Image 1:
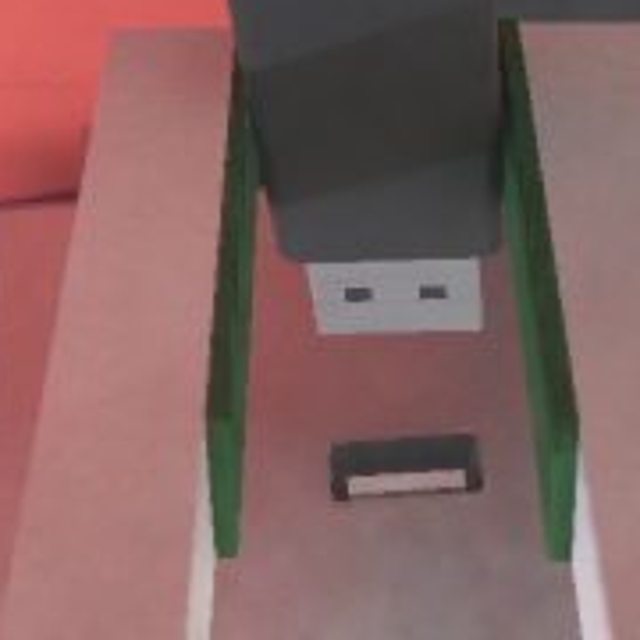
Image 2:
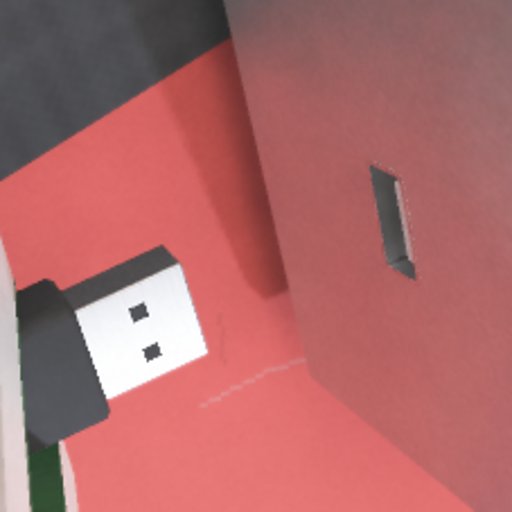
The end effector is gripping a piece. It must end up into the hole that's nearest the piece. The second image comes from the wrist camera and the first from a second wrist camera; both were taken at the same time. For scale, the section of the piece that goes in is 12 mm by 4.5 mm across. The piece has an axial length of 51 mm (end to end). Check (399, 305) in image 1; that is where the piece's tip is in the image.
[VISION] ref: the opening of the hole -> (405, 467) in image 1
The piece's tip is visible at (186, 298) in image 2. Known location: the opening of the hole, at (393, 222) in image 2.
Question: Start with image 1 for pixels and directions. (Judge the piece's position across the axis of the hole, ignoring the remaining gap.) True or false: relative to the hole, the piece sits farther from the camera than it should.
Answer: True

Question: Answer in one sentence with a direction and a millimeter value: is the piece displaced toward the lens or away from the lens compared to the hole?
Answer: It is displaced 3.0 mm away from the lens.

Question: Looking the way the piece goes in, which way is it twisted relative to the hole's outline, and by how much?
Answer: Clockwise, 4°

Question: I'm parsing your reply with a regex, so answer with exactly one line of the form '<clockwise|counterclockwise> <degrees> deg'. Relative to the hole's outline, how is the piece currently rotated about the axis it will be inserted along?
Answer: clockwise 4 deg

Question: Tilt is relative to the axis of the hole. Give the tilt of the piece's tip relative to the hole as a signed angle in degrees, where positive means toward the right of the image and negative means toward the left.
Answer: +3°

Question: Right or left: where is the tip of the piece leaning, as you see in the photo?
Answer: right

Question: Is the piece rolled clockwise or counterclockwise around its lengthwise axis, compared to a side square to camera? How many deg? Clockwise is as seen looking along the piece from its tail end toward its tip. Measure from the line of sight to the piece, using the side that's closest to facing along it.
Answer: clockwise, 4°

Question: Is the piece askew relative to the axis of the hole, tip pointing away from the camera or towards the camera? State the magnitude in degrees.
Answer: towards, 3°

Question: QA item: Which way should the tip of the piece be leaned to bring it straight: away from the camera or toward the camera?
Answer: The tip should be leaned 3° away from the camera.
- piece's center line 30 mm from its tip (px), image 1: (370, 60)
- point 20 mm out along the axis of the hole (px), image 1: (405, 359)
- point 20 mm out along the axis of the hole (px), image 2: (221, 299)
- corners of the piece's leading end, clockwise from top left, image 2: (162, 242), (181, 262), (209, 353), (190, 331)
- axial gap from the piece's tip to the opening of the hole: 22.5 mm
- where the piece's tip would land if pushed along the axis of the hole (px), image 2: (375, 213)
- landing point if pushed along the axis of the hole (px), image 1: (399, 431)
